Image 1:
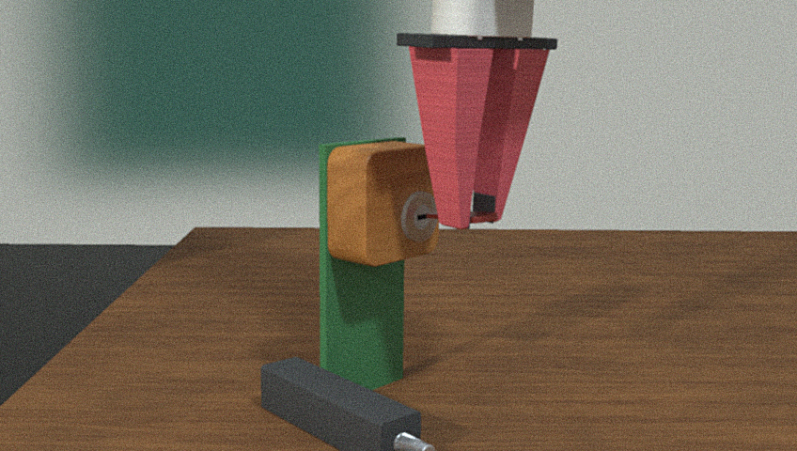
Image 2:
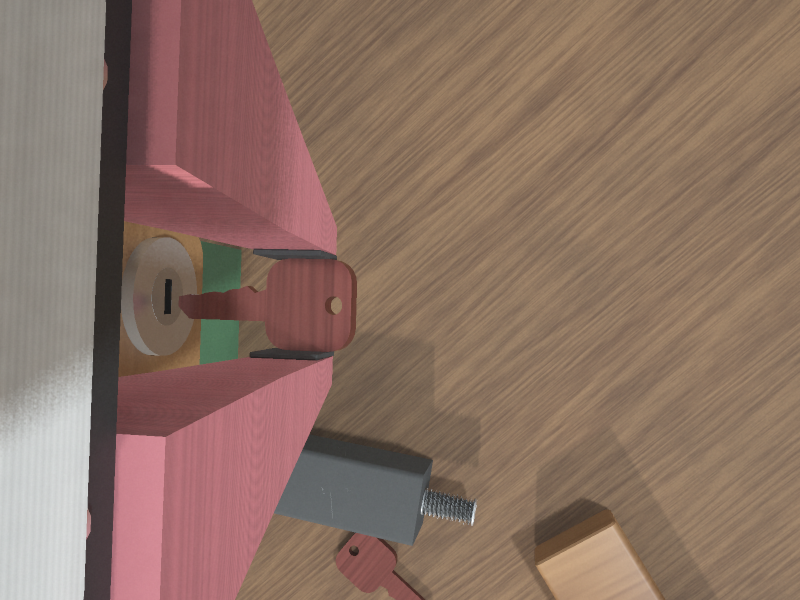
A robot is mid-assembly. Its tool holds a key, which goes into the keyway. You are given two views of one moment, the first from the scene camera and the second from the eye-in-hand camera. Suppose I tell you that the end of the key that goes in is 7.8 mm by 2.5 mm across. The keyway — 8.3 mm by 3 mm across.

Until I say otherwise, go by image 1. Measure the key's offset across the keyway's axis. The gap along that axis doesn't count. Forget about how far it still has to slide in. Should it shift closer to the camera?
No
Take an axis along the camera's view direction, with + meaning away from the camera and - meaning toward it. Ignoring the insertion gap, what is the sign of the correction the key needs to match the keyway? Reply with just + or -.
+
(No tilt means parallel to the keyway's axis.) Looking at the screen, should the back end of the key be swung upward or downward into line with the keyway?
downward
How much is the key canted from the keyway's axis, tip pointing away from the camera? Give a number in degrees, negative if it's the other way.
1
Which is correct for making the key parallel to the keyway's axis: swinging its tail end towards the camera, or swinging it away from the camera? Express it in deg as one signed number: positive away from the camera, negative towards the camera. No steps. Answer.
1
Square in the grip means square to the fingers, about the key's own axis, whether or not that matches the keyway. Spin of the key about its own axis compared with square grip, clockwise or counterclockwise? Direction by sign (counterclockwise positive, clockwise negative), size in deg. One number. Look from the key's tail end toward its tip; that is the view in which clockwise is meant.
0
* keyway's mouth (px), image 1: [422, 217]
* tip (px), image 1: [427, 215]
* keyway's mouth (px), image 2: [167, 296]
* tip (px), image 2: [181, 301]
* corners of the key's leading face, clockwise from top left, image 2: [178, 296], [185, 296], [184, 306], [178, 306]
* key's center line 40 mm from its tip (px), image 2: [342, 305]
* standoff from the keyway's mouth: 4.7 mm
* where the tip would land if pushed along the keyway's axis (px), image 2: [163, 300]
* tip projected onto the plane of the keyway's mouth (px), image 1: [421, 213]
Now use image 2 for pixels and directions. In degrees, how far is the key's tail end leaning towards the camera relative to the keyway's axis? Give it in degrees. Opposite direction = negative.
5
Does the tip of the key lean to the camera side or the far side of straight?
It leans to the far side, by 5°.
